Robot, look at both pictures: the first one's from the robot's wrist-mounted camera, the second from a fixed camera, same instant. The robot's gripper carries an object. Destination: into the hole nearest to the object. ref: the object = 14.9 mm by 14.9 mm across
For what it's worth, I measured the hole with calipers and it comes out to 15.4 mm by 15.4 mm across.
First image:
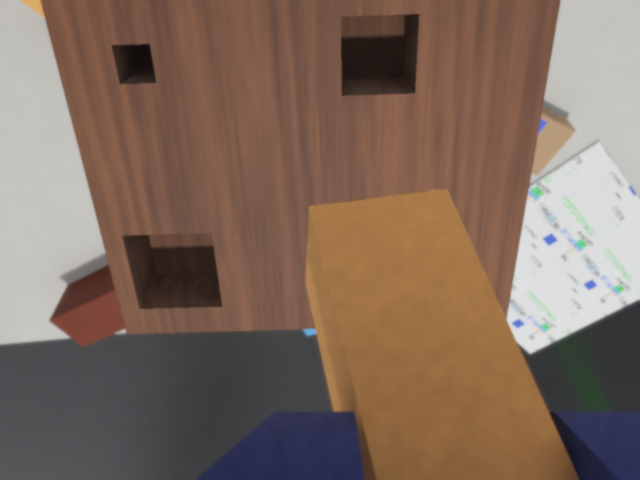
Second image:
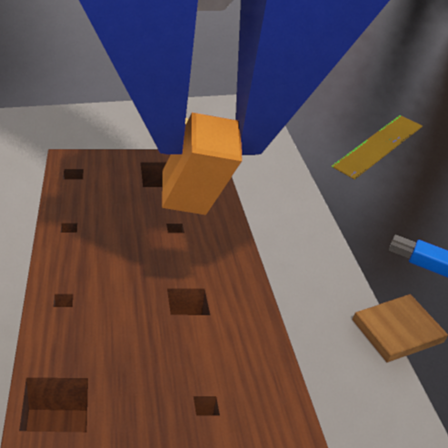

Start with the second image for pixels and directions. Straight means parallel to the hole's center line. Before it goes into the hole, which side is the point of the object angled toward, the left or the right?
It's angled toward the left.
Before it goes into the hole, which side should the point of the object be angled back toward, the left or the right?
It should be angled back toward the right.
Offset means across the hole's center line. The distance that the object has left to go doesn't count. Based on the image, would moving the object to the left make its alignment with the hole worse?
Yes
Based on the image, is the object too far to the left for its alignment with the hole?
Yes
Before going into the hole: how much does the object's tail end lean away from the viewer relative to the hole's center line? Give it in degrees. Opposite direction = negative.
-25
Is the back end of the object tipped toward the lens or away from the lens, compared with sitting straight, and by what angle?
Toward the lens, 25°
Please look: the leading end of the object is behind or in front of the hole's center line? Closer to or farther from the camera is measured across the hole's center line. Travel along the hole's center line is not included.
In front
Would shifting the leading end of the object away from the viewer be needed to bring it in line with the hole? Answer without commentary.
Yes
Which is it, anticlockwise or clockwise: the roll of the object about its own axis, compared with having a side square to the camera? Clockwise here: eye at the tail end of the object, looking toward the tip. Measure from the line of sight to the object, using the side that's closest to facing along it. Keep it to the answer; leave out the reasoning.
Anticlockwise
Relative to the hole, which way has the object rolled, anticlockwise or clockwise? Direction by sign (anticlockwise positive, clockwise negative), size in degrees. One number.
-2
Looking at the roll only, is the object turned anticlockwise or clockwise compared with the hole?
Clockwise
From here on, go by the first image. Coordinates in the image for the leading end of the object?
[368, 232]
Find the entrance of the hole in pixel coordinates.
[379, 56]
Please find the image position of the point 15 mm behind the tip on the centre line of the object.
[406, 351]
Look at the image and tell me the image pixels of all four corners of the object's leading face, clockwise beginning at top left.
[316, 204], [433, 189], [410, 256], [312, 270]
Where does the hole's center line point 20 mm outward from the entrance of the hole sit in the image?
[391, 76]
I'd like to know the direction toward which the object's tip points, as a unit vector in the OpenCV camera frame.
[-0.20, -0.80, 0.57]
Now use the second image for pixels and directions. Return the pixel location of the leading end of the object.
[183, 193]
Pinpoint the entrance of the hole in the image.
[188, 301]
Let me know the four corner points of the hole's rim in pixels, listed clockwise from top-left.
[167, 288], [204, 288], [210, 315], [170, 314]
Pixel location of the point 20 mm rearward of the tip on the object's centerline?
[201, 161]
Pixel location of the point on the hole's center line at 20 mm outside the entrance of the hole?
[191, 261]
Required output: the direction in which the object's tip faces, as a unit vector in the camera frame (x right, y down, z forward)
[-0.15, 0.54, 0.83]
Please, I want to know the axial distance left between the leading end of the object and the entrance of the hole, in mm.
57.3
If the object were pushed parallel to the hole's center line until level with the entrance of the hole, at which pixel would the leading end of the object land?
[173, 319]
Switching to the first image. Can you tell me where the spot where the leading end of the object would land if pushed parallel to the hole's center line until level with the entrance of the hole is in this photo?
[345, 108]
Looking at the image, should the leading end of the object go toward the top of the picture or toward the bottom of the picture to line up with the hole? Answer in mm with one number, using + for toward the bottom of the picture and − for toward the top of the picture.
-10.5
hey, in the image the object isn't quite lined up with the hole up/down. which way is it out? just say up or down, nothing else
down
